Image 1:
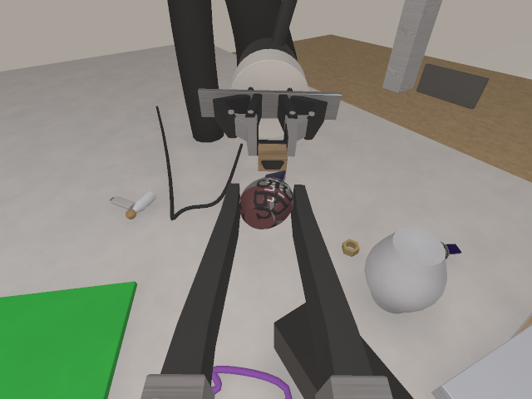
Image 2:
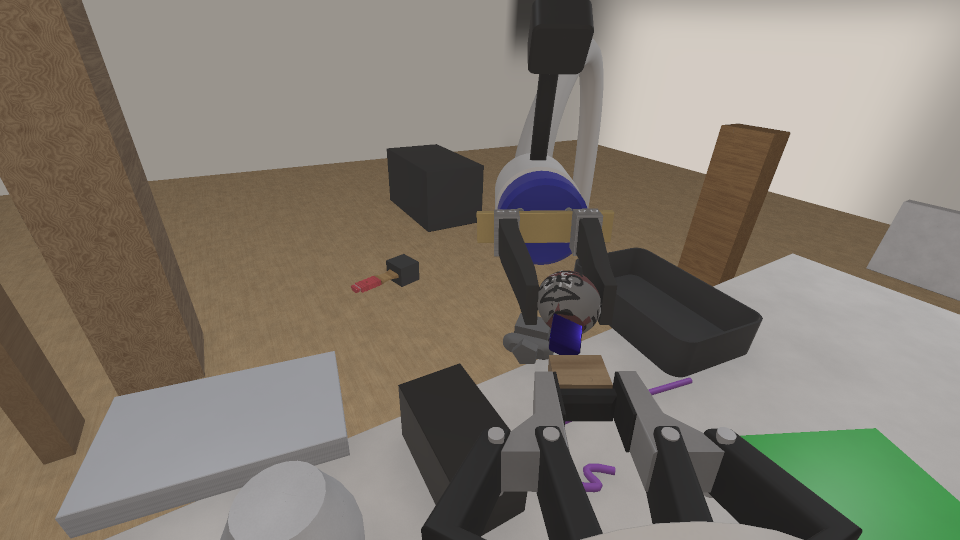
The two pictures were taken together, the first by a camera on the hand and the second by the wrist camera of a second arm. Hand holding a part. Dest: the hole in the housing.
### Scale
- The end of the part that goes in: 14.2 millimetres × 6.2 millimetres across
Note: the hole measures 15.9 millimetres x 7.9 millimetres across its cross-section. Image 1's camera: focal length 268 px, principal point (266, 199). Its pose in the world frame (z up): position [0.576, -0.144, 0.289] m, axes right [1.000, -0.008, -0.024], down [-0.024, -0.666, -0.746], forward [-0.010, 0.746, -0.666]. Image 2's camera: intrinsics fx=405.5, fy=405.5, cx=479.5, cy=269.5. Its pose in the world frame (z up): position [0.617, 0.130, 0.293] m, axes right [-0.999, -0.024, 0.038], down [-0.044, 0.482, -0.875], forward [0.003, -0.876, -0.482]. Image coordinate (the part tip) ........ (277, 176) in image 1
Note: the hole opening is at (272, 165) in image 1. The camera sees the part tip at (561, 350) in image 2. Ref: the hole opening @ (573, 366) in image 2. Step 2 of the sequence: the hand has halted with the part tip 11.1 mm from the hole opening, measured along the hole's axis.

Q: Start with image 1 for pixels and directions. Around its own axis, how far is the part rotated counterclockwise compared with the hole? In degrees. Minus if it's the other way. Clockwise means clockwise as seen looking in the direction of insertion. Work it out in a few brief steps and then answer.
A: Across its tip, its midline runs from (267, 178) to (286, 174)
Matched to the hole, that would run from (267, 174) to (286, 177)
So it's rolled about 23° counterclockwise
=> 23
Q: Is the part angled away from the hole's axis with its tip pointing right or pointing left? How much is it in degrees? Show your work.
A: Tip at (277, 176)
30 mm back along its center line: (266, 201)
If it were straight, that would be at (279, 209)
The difference has a component of 11.7 px left
At about 1.75 px/mm, that's 11.7 / 1.75 = 6.7 mm
Its back end leans asin(6.7 / 30) = 13° that way, so its tip points right
=> 13° right
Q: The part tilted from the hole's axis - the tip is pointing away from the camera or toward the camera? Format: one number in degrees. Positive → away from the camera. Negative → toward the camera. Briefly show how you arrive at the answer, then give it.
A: Tip at (277, 176)
30 mm back along its center line: (266, 201)
If it were straight, that would be at (279, 209)
The difference has a component of 7.6 px toward the camera
At about 1.21 px/mm, that's 7.6 / 1.21 = 6.3 mm
Its back end leans asin(6.3 / 30) = 12° that way, so its tip points away from the camera
=> 12
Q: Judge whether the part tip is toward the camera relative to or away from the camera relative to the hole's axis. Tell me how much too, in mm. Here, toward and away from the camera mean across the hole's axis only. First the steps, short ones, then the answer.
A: Image 1: tip at (277, 176), hole at (272, 165)
Image 2: tip at (561, 350), hole at (573, 366)
Let g be the gap along the axis, d the offset away from image 1's camera, and s the offset to the right in image 1
s ≈ 2.7 mm
In image 1 it looks 7.5 mm out along the axis: 0.61 g + 0.79 d - 0.01 s = 7.5
In image 2 it looks 7.4 mm out along the axis: 0.65 g - 0.7 d + 0.29 s = 7.4
Solving: g = 11.2 mm, d = 0.9 mm
=> 0.9 mm away
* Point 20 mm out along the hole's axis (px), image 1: (273, 184)
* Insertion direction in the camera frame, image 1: [-0.01, -0.71, 0.71]
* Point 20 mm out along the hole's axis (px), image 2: (564, 336)
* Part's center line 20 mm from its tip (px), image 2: (566, 318)
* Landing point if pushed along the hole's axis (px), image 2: (566, 367)
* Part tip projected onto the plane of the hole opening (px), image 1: (276, 165)
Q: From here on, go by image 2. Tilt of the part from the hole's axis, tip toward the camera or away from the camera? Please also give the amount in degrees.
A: 7° away
